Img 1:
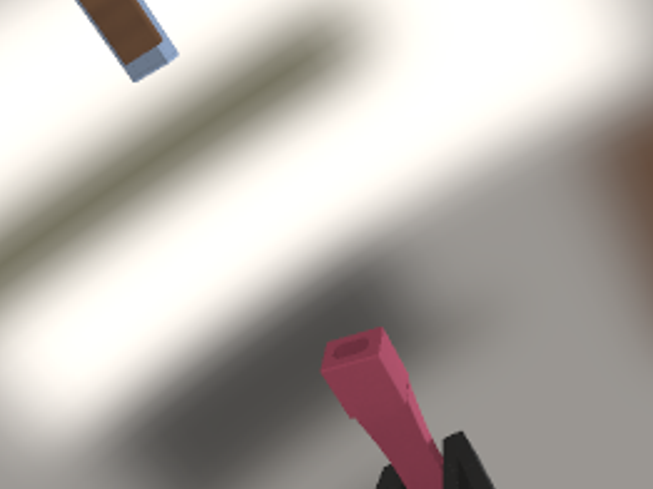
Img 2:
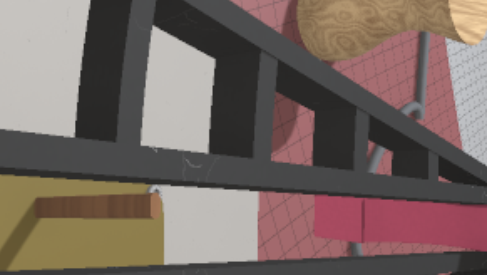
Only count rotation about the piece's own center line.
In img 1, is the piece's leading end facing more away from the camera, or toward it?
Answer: Toward
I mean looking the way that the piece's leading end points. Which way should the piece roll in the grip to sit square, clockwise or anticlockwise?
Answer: Clockwise
